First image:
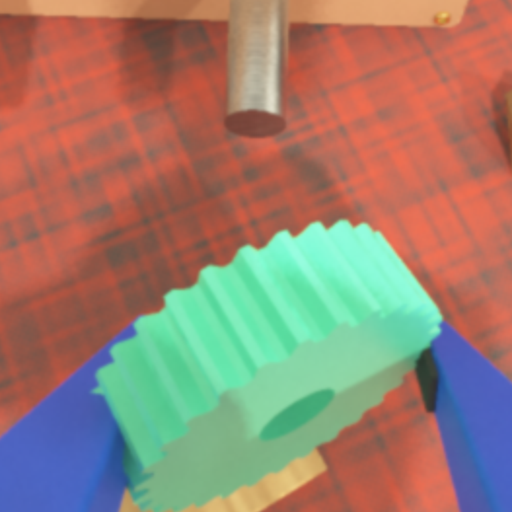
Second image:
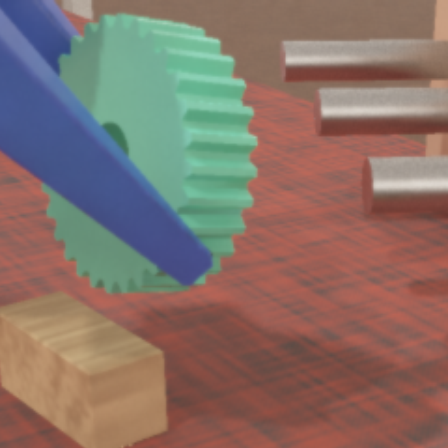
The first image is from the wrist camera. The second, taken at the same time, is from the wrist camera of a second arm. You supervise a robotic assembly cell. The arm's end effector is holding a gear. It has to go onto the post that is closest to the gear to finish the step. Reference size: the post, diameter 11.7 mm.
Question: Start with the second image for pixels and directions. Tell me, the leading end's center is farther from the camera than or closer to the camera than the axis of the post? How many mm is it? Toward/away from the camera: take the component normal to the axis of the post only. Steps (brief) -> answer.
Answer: The second image: leading end at (173, 160), post at (367, 186)
The first image: leading end at (249, 334), post at (255, 124)
Let g be the gap along the axis, d the offset away from the second image's camera, and s the offset downward in the second image
s ≈ -6.1 mm
In the second image it looks 39.2 mm out along the axis: 0.98 g + 0.21 d = 39.2
In the first image it looks 0.3 mm across the axis (right is positive): -0.94 d + 0.33 s = 0.3
Solving: g = 40.5 mm, d = -2.5 mm
Answer: 2.5 mm closer
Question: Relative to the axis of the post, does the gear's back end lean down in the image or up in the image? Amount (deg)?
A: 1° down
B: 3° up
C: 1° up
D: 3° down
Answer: B
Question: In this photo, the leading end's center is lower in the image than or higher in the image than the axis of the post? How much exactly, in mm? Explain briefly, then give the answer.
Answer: Leading end at (173, 160), post at (367, 186)
Gap along the axis ≈ 40.6 mm
Pushed straight on, it lands at (369, 156)
Its miss has a component of 30.0 px up in the image
Scale that way ≈ 4.89 px/mm
Offset = 30.0 / 4.89 = 6.1 mm
Answer: 6.1 mm higher
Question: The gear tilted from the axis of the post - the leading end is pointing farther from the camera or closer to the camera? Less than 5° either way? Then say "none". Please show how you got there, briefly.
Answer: If it were straight, the gear would be seen about 87° from end-on
It's seen about 54° from end-on
Its back end leans 87 - 54 = 33° closer to the camera, so its leading end points farther from the camera
Answer: Farther
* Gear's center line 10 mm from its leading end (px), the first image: (280, 386)
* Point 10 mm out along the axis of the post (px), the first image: (253, 173)
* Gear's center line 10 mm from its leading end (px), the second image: (132, 158)
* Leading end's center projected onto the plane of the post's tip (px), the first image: (257, 107)
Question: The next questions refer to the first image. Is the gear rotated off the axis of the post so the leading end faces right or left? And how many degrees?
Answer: 30° left
